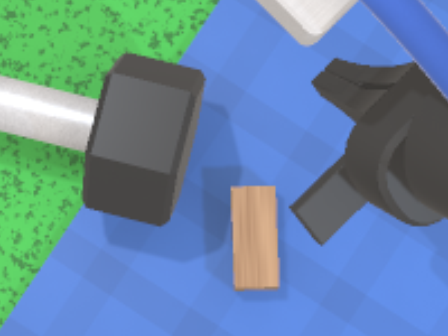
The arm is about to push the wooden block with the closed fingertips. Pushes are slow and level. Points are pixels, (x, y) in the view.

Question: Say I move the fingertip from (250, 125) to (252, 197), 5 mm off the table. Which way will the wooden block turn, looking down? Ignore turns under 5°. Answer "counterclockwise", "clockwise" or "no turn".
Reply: no turn
